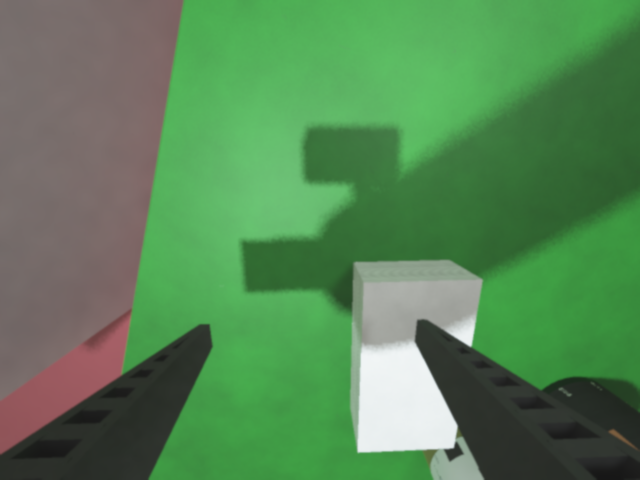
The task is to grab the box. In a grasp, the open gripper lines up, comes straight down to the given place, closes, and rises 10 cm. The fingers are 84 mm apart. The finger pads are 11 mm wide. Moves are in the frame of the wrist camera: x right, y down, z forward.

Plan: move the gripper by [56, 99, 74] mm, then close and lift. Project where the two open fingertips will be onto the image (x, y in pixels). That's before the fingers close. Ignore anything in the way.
[336, 430] and [450, 426]

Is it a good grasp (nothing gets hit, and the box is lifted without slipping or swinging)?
Yes.

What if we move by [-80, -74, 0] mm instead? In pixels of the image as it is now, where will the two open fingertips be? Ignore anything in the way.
[14, 153] and [223, 153]

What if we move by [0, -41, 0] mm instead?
[211, 234] and [415, 231]

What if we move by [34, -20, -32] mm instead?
[282, 308] and [585, 302]

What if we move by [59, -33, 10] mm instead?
[353, 253] and [535, 251]

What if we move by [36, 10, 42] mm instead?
[305, 322] and [446, 319]

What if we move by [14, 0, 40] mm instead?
[268, 307] and [412, 304]

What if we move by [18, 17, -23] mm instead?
[233, 421] and [501, 412]
